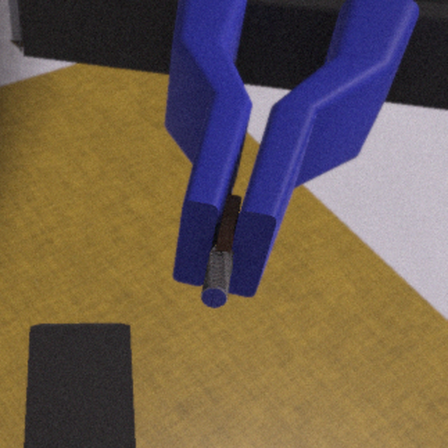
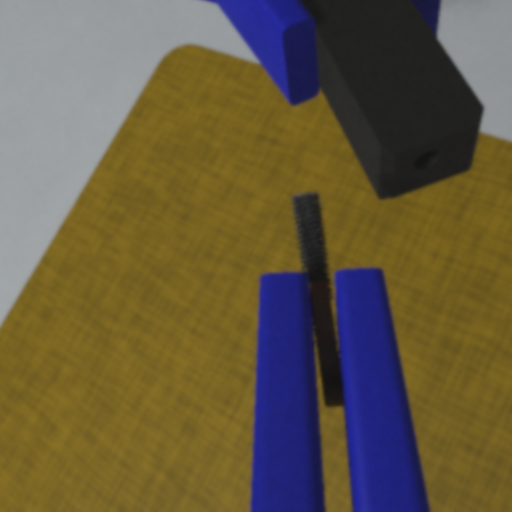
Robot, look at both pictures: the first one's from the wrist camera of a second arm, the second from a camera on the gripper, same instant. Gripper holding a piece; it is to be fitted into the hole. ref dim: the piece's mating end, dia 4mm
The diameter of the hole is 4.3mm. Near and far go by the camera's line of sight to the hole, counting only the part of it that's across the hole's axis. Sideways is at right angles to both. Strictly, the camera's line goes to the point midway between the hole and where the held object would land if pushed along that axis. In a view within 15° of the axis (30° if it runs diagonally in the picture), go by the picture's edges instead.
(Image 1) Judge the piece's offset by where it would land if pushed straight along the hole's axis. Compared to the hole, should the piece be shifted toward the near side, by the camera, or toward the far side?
Toward the far side, 5.1 mm.

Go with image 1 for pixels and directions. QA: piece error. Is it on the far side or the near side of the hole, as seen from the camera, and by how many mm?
Near side, 5.1 mm

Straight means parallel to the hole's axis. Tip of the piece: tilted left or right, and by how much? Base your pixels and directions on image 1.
Left by 12°

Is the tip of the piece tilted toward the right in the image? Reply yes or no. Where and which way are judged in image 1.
no

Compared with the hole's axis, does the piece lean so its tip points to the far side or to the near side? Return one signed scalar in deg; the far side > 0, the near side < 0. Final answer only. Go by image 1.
-21

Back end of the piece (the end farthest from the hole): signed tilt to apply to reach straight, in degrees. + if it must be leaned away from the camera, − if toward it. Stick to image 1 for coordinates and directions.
-21°
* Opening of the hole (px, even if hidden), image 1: (87,338)
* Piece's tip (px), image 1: (213,298)
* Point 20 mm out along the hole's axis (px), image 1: (86,244)
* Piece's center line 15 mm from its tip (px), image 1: (223,249)
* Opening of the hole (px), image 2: (427,159)
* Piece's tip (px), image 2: (305,195)
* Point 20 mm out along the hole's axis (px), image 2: (500,282)
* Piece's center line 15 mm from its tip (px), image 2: (321,312)
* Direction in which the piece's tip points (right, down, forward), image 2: [-0.11, -0.95, 0.28]
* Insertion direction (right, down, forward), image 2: [-0.31, -0.75, 0.59]
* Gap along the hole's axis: 2.5 mm
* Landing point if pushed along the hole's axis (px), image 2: (298,180)
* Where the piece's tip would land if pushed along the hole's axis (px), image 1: (215,311)

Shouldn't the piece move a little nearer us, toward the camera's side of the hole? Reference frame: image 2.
No

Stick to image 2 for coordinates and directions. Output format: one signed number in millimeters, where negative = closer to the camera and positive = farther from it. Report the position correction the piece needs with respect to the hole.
11.5
